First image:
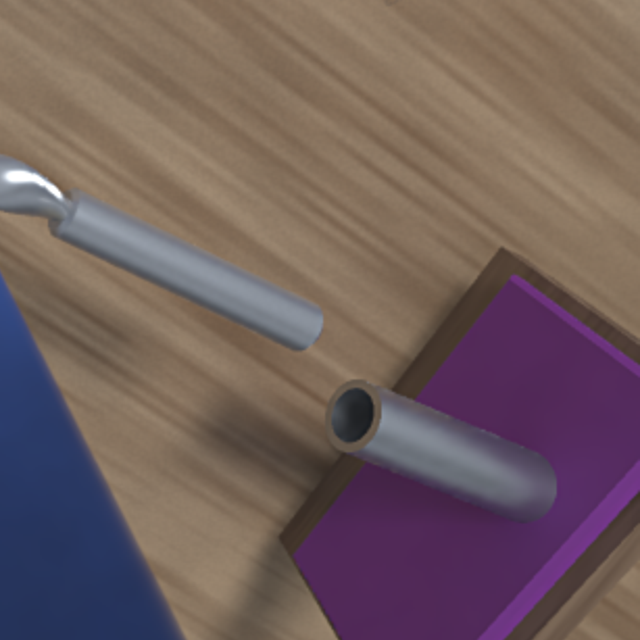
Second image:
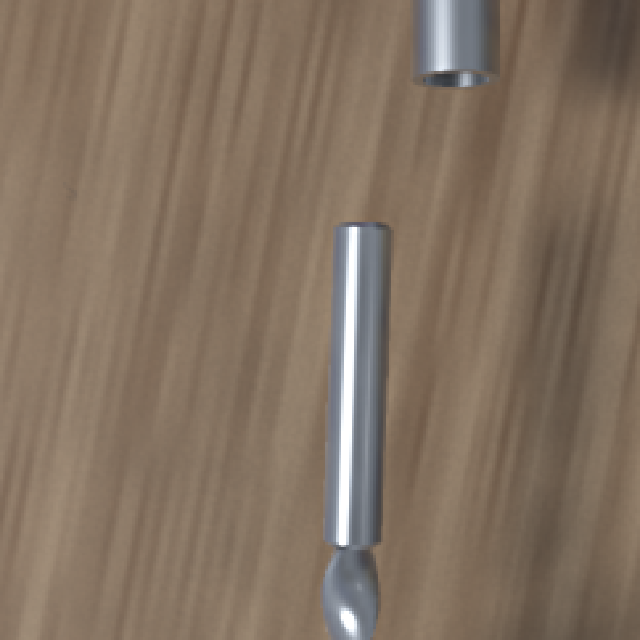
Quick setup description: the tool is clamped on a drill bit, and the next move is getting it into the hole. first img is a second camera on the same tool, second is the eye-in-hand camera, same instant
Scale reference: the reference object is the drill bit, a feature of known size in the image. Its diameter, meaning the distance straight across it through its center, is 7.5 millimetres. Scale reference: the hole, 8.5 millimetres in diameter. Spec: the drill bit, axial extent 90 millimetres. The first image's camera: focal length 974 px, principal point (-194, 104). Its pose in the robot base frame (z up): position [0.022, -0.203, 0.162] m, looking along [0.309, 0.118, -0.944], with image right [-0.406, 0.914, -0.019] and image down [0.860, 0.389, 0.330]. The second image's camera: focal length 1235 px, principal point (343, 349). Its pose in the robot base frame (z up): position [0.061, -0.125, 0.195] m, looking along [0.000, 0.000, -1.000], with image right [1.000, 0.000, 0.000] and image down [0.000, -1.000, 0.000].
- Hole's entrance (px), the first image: (352, 415)
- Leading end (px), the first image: (307, 328)
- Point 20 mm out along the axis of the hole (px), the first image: (240, 368)
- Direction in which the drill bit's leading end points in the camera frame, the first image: [0.90, 0.43, 0.10]
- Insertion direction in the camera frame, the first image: [0.91, 0.39, 0.12]
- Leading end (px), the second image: (363, 223)
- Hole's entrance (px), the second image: (455, 79)
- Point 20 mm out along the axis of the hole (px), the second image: (455, 234)
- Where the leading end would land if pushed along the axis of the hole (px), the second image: (363, 70)
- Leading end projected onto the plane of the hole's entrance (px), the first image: (420, 376)
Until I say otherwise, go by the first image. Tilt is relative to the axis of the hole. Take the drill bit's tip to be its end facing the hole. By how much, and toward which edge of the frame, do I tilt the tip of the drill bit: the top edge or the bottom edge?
3° toward the top edge
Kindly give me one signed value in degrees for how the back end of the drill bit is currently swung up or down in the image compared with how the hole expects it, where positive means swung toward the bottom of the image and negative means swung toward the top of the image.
-3°
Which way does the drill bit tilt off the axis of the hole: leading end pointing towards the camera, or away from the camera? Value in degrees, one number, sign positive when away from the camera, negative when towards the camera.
-1
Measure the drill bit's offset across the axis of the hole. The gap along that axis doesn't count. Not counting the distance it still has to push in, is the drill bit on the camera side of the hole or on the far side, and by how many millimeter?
On the camera side, 9.6 mm.
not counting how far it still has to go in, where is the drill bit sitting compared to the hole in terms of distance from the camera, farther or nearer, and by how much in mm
nearer, 9.6 mm
